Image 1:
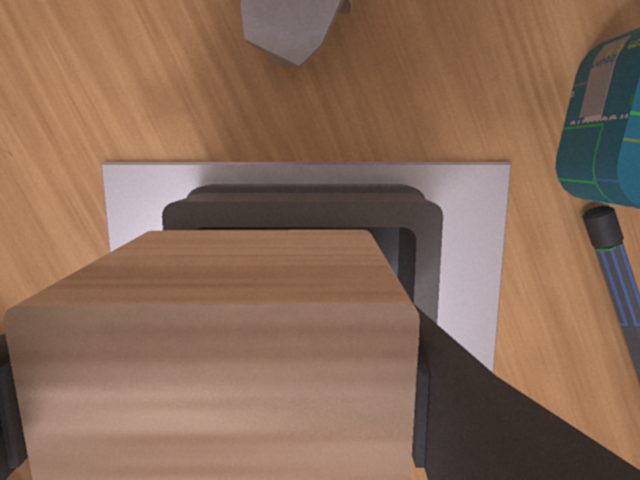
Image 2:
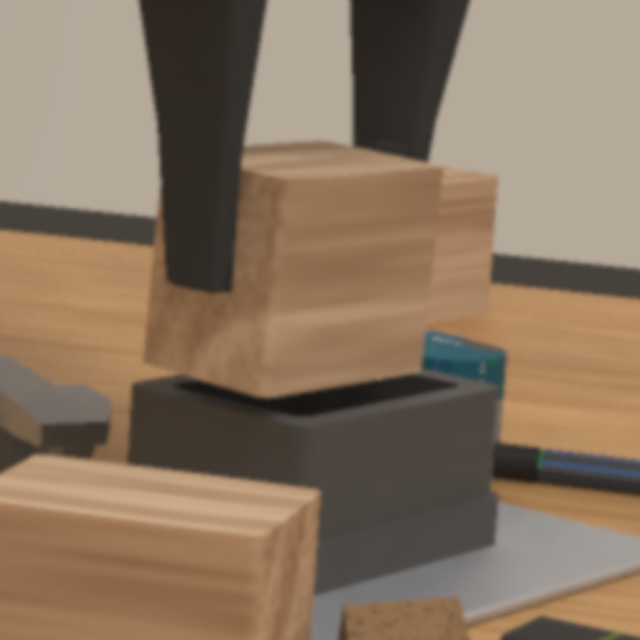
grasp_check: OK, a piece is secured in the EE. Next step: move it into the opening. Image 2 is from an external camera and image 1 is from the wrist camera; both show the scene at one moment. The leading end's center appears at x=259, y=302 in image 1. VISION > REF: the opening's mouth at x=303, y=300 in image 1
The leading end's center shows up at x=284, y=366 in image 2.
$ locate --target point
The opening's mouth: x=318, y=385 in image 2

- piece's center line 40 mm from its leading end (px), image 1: x=228, y=396
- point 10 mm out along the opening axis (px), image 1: x=301, y=314
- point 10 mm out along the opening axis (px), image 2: x=321, y=341
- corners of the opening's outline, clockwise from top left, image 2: x=165, y=385, x=333, y=355, x=465, y=385, x=302, y=418
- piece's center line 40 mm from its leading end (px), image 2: x=302, y=189
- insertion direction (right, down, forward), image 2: [-0.07, 0.99, 0.13]
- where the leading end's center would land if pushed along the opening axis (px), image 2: x=282, y=390
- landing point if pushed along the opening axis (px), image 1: x=262, y=295
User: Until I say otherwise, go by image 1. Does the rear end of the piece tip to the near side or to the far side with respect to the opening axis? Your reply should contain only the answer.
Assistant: far side
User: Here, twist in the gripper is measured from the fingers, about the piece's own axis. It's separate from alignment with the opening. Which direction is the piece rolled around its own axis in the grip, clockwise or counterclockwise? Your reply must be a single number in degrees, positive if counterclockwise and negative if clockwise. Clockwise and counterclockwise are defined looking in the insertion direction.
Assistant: 0
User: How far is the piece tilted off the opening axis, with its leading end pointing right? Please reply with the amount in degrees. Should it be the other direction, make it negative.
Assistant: -1
